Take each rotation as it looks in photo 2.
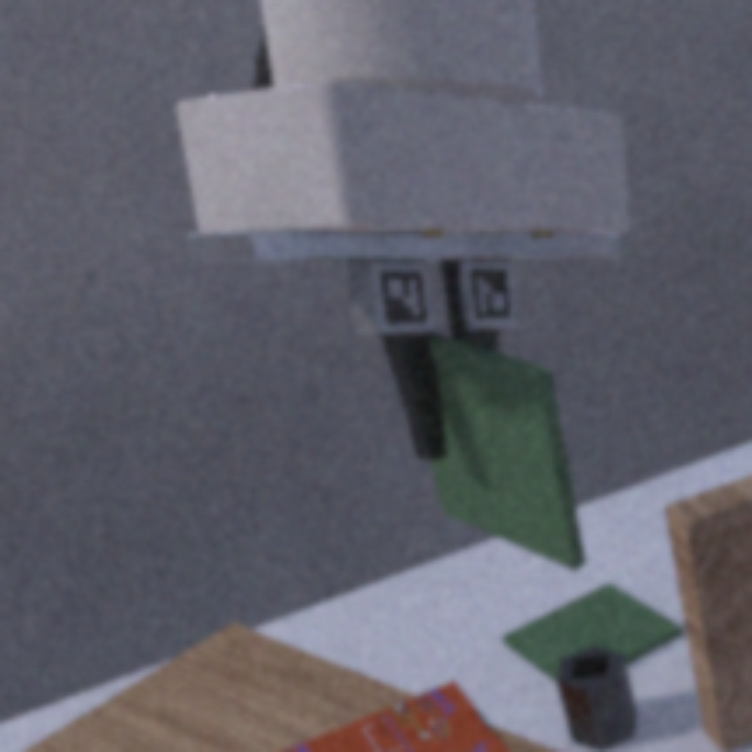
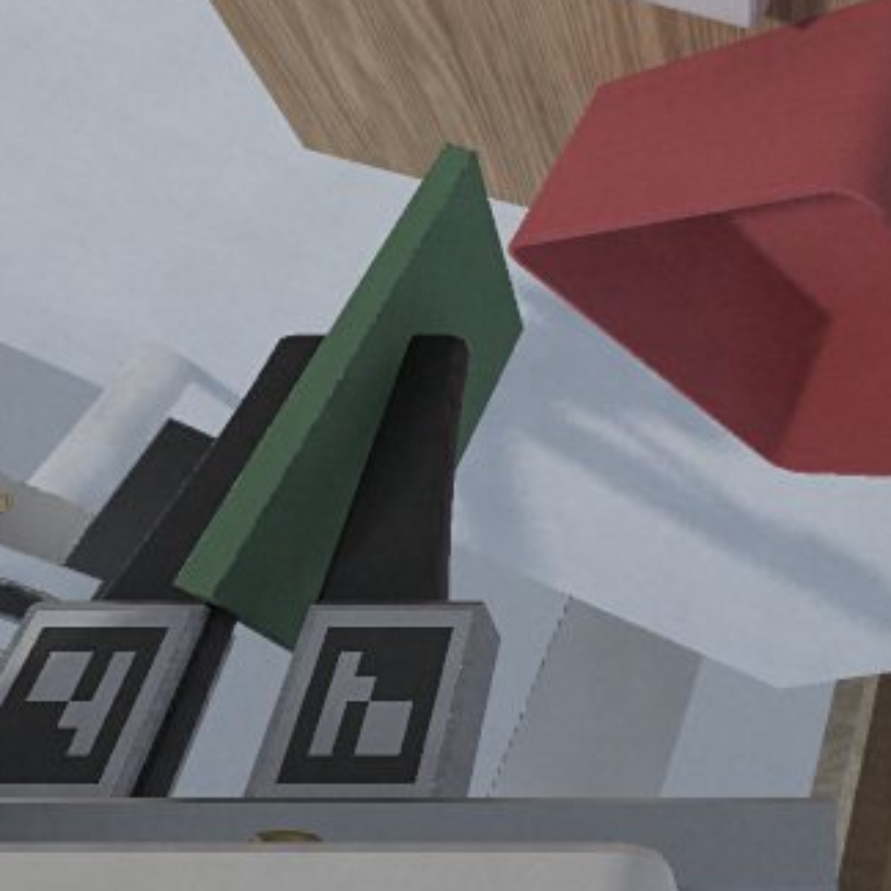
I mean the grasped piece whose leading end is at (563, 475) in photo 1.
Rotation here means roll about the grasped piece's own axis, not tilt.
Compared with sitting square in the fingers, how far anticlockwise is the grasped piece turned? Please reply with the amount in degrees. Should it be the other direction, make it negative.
-15

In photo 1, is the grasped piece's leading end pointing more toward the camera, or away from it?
Toward
